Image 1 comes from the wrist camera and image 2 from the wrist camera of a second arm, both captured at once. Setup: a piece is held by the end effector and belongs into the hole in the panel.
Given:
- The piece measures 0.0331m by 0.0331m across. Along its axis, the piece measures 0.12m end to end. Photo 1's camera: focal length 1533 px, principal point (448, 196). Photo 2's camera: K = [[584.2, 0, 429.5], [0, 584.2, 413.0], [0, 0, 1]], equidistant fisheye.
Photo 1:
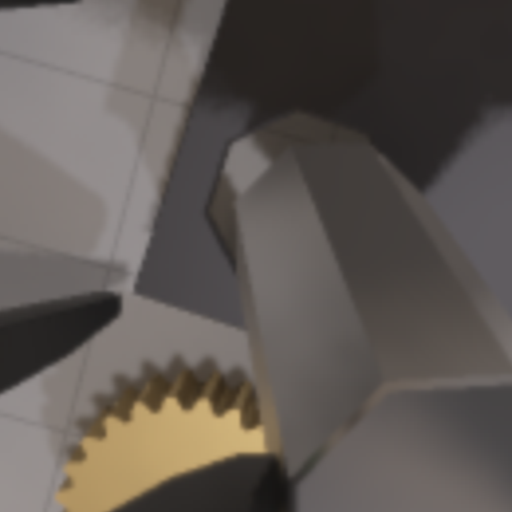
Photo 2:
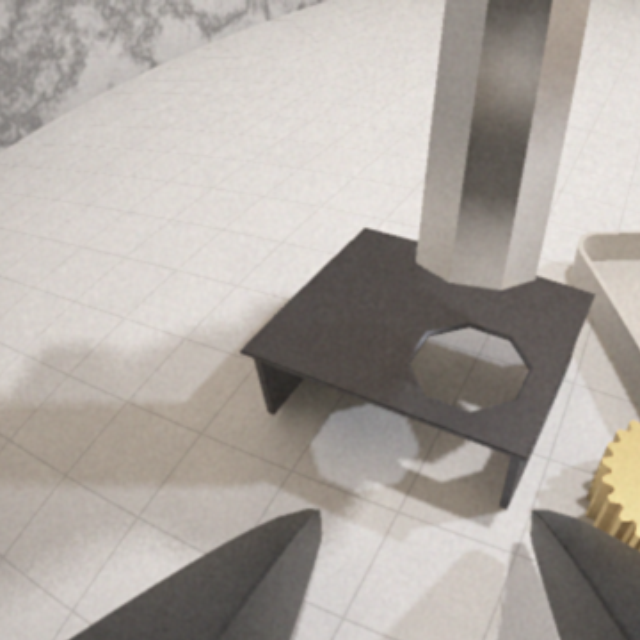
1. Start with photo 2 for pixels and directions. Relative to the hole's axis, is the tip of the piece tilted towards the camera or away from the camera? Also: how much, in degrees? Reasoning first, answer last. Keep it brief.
If it were straight, the piece would be seen about 56° from end-on
It's seen about 66° from end-on
Its back end leans 66 - 56 = 10° away from the camera, so its tip points towards the camera
Answer: Towards, 10 degrees

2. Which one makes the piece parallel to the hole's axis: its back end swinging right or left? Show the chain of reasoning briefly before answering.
Tip at (476, 262)
50 mm back along its center line: (503, 88)
If it were straight, that would be at (491, 94)
The difference has a component of 11.5 px right
At about 4.11 px/mm, that's 11.5 / 4.11 = 2.8 mm
Its back end leans asin(2.8 / 50) = 3° that way, so its tip points left
Answer: Left

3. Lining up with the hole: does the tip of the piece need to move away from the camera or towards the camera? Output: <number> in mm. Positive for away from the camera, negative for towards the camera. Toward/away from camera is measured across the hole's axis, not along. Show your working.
Tip at (476, 262), hole at (470, 363)
Gap along the axis ≈ 33.0 mm
Pushed straight in, it lands at (467, 346)
Its miss has a component of 16.5 px away from the camera
Scale that way ≈ 2.17 px/mm
Offset = 16.5 / 2.17 = 7.6 mm
Answer: -7.6
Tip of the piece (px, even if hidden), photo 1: (330, 234)
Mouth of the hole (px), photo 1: (303, 207)
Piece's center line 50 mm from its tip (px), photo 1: (366, 321)
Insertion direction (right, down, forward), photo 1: [0.00, -0.17, 0.98]
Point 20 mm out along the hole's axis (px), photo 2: (475, 314)
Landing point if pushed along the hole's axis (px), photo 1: (342, 201)

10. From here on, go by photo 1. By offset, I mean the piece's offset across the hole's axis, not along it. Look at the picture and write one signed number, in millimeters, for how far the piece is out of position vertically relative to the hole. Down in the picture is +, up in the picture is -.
-1.2 mm

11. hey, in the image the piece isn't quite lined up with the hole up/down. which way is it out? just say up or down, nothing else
up
